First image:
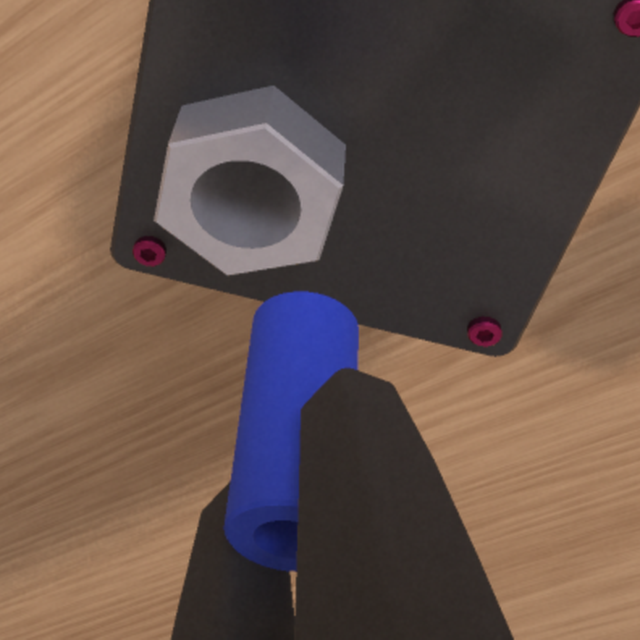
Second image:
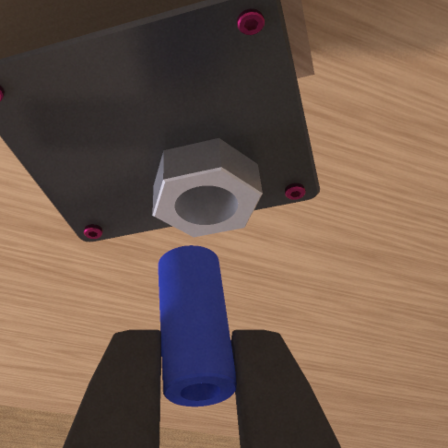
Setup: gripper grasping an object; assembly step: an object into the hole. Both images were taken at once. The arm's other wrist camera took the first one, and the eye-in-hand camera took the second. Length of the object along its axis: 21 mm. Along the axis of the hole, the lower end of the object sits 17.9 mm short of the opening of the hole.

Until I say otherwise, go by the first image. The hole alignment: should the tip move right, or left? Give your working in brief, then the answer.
Tip at (305, 328), hole at (245, 205)
Gap along the axis ≈ 17.9 mm
Pushed straight in, it lands at (316, 211)
Its miss has a component of 71.5 px right
Scale that way ≈ 8.64 px/mm
Offset = 71.5 / 8.64 = 8.3 mm
So: left

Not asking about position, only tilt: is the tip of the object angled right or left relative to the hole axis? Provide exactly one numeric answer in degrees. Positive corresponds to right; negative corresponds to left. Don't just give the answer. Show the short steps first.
Tip at (305, 328)
20 mm back along its center line: (289, 528)
If it were straight, that would be at (286, 517)
The difference has a component of 5.0 px right
At about 12.59 px/mm, that's 5.0 / 12.59 = 0.4 mm
Its back end leans asin(0.4 / 20) = 1° that way, so its tip points left
So: -1

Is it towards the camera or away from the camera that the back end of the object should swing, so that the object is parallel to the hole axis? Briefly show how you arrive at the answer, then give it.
Tip at (305, 328)
20 mm back along its center line: (289, 528)
If it were straight, that would be at (286, 517)
The difference has a component of 10.9 px away from the camera
At about 7.56 px/mm, that's 10.9 / 7.56 = 1.4 mm
Its back end leans asin(1.4 / 20) = 4° that way, so its tip points towards the camera
So: towards

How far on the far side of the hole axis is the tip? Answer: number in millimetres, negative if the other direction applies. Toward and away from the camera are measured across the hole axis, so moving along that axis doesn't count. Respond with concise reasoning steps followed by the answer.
The first image: tip at (305, 328), hole at (245, 205)
The second image: tip at (188, 264), hole at (206, 206)
Let g be the gap along the axis, d the offset away from the first image's camera, and s the offset to the right in the first image
s ≈ 8.3 mm
In the first image it looks 10.4 mm out along the axis: 0.64 g + 0.76 d - 0.05 s = 10.4
In the second image it looks 9.6 mm out along the axis: 0.79 g - 0.2 d - 0.58 s = 9.6
Solving: g = 18.0 mm, d = -0.9 mm
So: -0.9
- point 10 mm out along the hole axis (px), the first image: (233, 265)
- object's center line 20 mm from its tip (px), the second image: (199, 385)
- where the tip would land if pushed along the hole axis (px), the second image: (186, 183)

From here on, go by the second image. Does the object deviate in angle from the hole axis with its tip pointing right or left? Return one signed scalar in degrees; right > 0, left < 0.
-3

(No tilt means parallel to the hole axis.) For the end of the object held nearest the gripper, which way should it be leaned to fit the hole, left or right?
left
